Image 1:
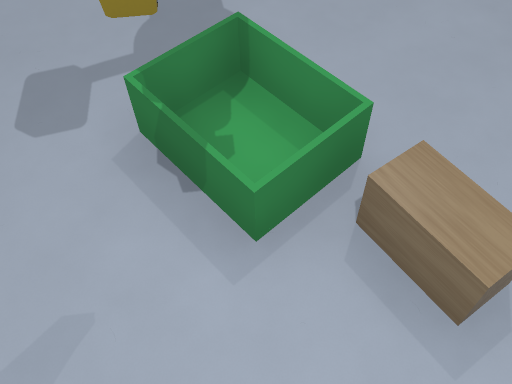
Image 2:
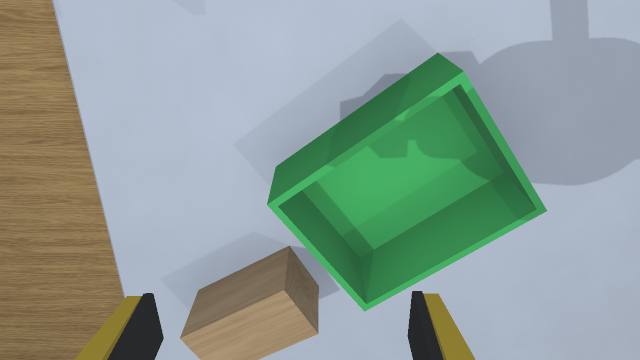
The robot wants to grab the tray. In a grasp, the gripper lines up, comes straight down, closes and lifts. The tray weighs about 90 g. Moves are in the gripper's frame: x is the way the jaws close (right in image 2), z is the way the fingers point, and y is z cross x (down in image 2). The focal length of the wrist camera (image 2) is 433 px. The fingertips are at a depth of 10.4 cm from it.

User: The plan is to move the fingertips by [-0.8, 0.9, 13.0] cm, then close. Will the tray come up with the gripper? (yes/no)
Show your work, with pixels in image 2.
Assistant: Open fingertips: [230, 149] and [346, 147]
Their height above the table: 3.3 cm
Way in: a finger hits the tray at [349, 158].
Answer: no

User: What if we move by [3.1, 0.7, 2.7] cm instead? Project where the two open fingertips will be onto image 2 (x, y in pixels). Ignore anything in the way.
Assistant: [294, 269] and [494, 267]

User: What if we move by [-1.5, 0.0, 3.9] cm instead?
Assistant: [153, 229] and [340, 227]

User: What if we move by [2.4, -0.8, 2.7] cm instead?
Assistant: [269, 224] and [478, 222]
